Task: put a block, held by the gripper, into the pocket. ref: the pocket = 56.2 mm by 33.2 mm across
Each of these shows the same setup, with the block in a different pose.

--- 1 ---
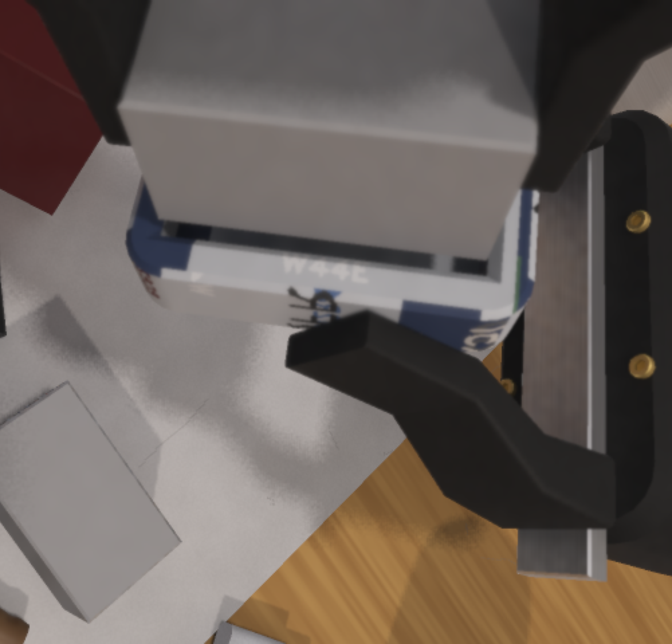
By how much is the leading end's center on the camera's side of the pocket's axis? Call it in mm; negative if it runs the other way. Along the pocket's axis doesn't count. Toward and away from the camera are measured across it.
0.0
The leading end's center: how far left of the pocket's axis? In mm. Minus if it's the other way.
0.3
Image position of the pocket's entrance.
x=333, y=166
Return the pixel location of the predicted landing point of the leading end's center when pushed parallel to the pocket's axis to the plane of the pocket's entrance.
x=331, y=166

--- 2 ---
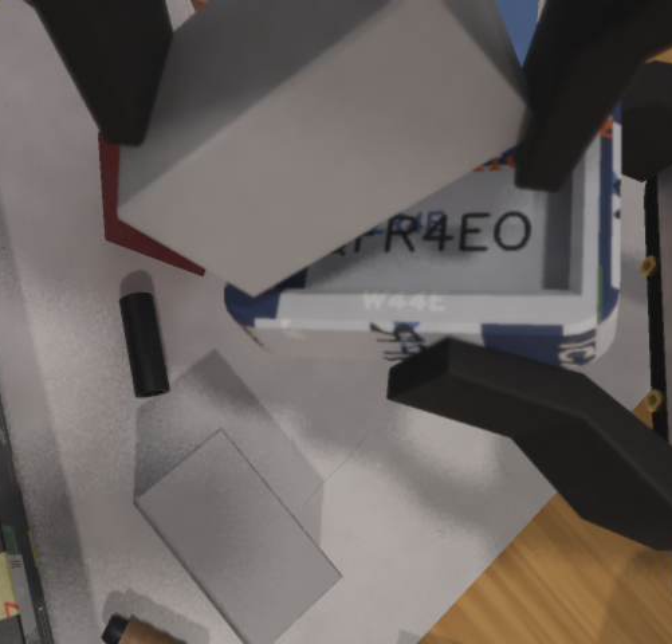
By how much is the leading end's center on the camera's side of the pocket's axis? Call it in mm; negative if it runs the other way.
-2.1
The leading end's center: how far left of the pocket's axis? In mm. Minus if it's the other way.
2.8
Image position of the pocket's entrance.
x=406, y=202
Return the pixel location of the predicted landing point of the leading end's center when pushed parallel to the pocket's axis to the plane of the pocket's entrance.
x=389, y=199

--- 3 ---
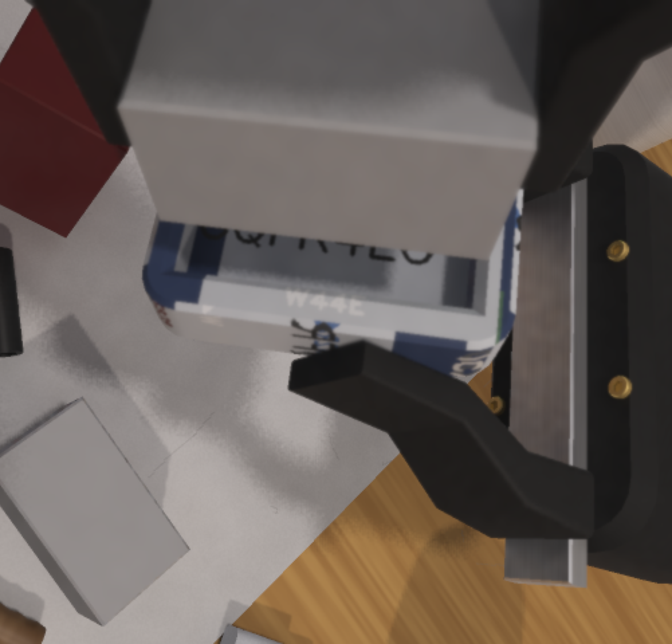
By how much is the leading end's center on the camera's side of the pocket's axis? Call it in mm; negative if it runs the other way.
0.0
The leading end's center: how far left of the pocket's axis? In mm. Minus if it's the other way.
0.0
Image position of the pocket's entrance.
x=332, y=207
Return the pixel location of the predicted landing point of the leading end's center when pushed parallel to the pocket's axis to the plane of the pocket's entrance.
x=332, y=207

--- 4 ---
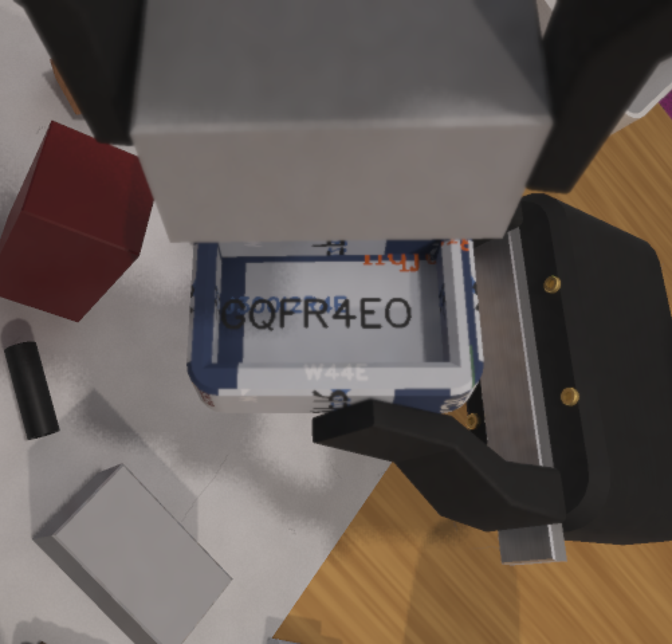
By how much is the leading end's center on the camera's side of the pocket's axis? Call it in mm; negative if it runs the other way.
0.5
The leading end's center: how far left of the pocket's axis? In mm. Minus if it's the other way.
0.0
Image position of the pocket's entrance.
x=329, y=295
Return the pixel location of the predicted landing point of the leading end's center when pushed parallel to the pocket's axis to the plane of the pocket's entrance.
x=329, y=296

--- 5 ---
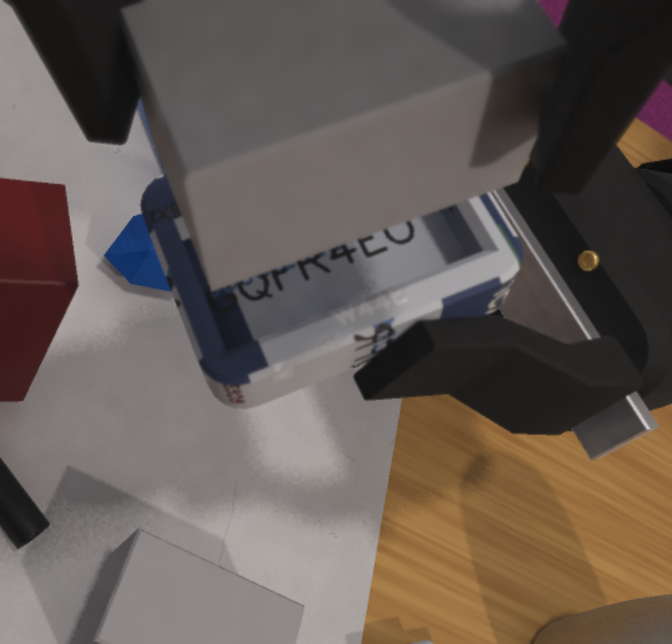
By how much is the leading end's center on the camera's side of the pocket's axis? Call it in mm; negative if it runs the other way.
3.0
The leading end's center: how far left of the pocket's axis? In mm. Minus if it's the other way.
-1.3
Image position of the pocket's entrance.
x=324, y=229
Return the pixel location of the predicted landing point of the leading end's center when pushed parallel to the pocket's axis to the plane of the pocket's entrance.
x=330, y=242

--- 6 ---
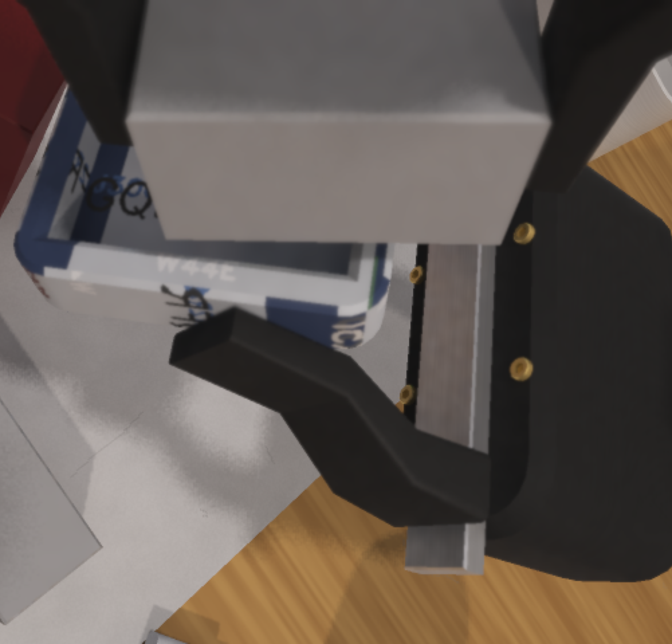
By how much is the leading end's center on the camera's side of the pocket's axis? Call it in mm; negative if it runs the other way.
6.7
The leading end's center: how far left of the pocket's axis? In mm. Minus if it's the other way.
-21.9
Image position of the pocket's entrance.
x=210, y=174
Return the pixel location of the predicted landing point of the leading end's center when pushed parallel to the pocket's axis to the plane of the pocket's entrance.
x=331, y=193

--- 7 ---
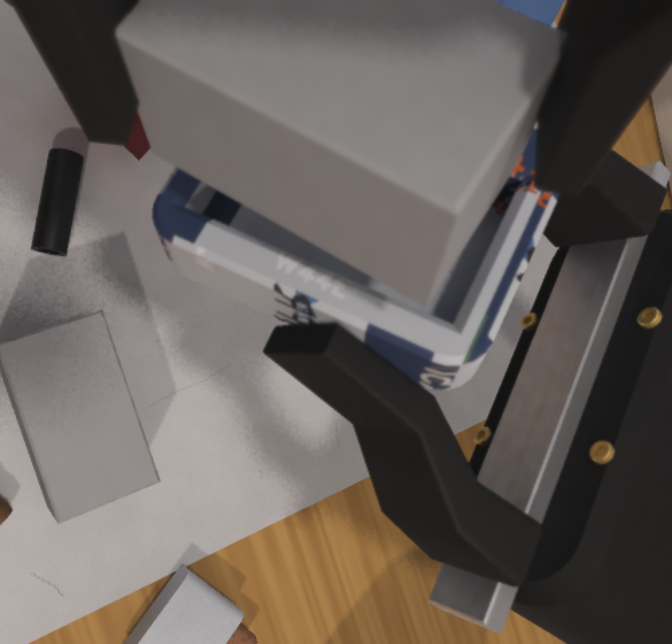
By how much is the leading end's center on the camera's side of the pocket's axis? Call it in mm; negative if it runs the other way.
2.9
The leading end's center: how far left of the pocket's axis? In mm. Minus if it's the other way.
3.6
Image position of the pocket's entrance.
x=351, y=188
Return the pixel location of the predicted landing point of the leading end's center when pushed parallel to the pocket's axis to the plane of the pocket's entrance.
x=331, y=201

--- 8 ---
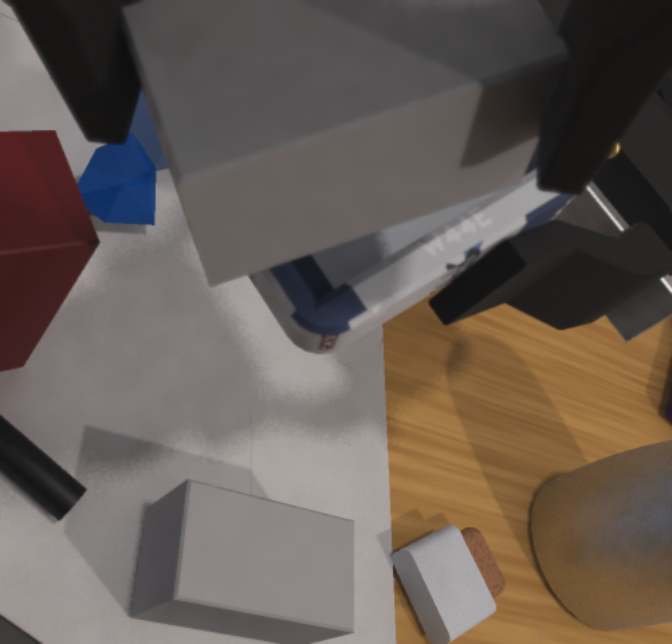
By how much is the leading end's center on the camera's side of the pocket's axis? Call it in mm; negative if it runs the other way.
12.4
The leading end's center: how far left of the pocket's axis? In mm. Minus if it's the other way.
10.1
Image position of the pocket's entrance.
x=391, y=155
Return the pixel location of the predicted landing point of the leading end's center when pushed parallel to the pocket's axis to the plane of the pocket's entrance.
x=325, y=197
